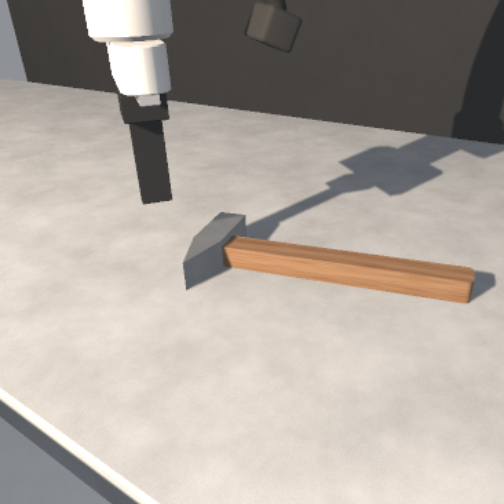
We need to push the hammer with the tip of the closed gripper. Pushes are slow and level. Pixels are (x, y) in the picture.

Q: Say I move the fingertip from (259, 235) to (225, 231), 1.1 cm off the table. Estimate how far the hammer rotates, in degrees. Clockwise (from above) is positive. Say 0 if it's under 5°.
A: -27

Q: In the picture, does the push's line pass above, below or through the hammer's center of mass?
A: Above it

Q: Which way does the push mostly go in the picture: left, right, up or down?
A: left
